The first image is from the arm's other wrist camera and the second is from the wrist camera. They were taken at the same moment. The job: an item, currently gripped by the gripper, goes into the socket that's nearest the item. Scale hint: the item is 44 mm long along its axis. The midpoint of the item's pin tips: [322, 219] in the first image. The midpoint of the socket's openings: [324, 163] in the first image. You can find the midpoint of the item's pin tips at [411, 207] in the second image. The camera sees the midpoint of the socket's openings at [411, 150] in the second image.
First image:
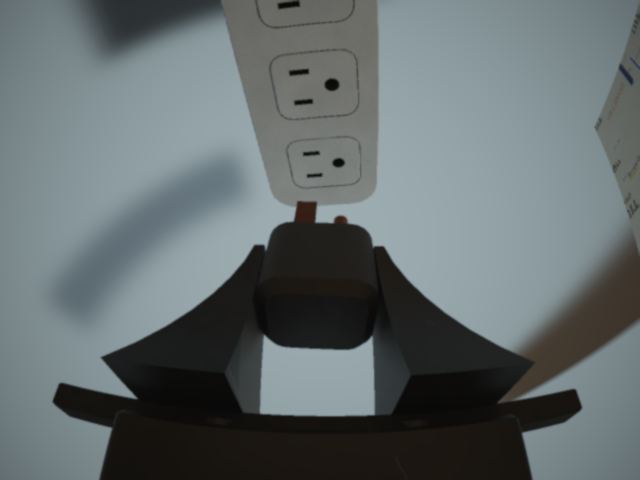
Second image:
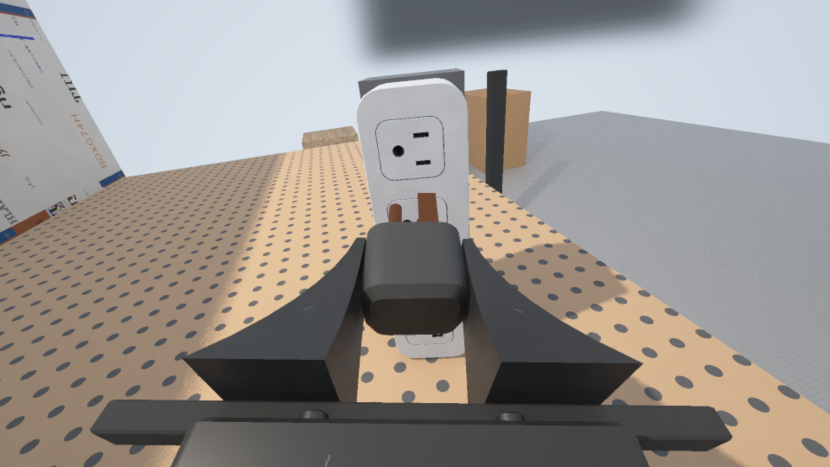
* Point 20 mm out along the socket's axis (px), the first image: [325, 197]
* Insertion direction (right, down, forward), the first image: [-0.01, -0.81, 0.59]
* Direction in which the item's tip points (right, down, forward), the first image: [0.04, -0.59, 0.80]
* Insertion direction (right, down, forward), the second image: [0.02, -0.49, 0.87]
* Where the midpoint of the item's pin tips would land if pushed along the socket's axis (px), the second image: [414, 172]
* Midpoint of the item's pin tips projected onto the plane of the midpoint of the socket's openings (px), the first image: [321, 144]
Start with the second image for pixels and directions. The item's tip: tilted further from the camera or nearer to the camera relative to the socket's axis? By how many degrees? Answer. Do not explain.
Nearer, 17°
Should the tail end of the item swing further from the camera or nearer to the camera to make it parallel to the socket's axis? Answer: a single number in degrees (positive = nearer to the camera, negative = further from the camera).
17
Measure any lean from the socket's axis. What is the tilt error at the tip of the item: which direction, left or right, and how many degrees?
Left, 5°
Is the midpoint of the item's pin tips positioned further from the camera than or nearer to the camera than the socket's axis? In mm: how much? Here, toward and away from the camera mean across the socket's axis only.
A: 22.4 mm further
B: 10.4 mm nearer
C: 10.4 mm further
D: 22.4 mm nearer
C
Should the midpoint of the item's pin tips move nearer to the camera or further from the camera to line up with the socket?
Nearer
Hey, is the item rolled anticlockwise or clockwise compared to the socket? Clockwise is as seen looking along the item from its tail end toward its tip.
Clockwise
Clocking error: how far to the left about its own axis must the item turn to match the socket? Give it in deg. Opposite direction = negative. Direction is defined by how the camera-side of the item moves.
6
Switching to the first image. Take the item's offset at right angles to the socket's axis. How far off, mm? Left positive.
1.3 mm
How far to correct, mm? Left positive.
-1.3 mm
